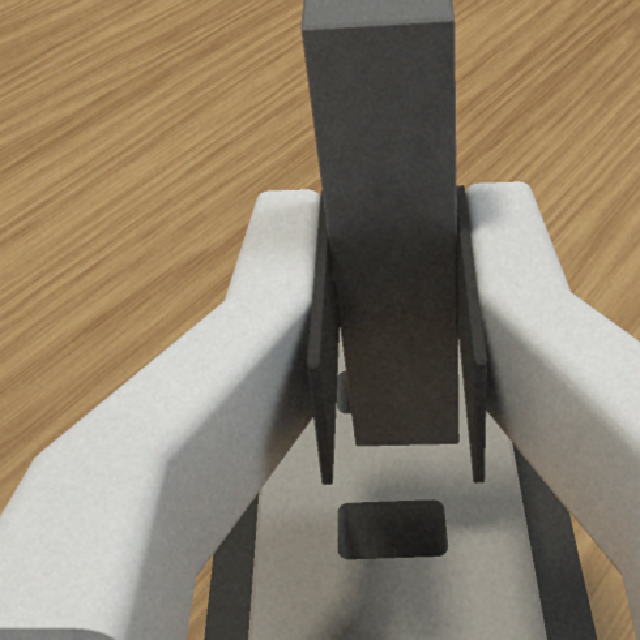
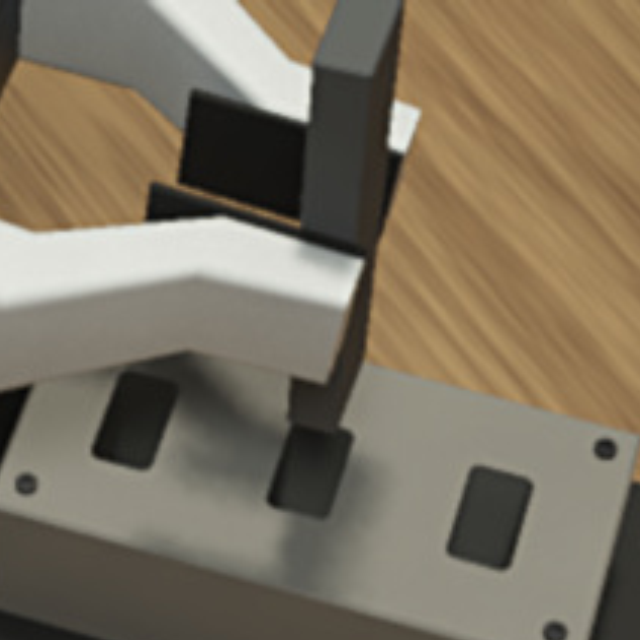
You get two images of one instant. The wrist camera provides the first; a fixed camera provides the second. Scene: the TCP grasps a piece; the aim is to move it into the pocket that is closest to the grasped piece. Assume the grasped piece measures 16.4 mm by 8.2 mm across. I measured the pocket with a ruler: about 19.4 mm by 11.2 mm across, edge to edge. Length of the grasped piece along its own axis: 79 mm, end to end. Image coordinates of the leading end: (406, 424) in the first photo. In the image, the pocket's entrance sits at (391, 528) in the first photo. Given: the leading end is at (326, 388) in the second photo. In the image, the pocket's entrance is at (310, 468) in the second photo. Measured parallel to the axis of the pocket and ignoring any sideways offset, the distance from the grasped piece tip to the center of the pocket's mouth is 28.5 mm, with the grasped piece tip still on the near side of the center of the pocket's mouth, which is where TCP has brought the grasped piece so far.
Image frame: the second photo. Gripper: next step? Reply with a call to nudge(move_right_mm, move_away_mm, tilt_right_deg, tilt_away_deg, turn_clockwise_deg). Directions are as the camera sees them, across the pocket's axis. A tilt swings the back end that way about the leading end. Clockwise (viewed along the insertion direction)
nudge(-0.1, 3.5, 3, -1, -2)
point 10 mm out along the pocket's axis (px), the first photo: (389, 495)
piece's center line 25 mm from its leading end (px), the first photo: (399, 323)
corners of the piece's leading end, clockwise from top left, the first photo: (355, 404), (456, 401), (459, 445), (355, 447)
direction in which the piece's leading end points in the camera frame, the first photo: [0.10, 0.77, 0.63]
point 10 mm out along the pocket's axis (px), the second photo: (316, 435)
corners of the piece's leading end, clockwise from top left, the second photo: (316, 342), (366, 355), (336, 435), (285, 422)
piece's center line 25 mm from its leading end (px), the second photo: (335, 288)
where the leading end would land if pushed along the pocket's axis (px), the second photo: (307, 485)
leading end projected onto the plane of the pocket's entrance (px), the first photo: (411, 525)
